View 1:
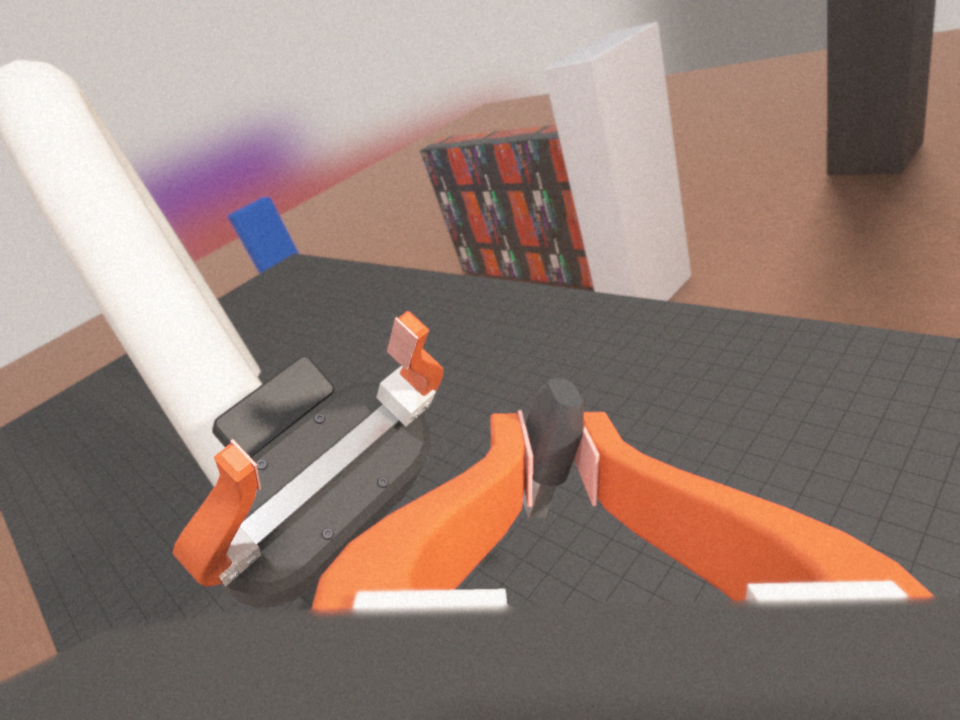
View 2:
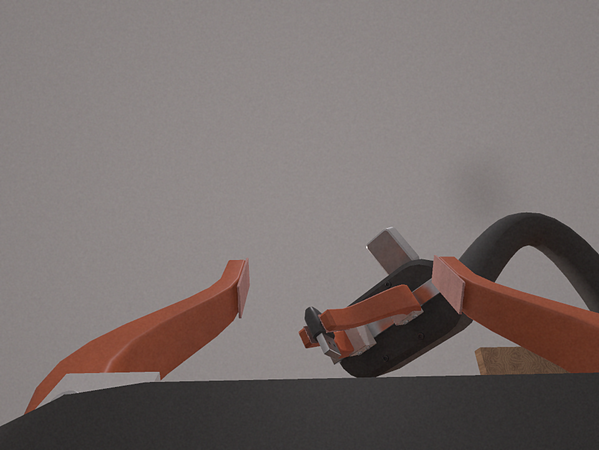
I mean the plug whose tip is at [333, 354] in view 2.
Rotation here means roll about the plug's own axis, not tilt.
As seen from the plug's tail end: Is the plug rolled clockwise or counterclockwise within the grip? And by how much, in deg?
counterclockwise, 11°
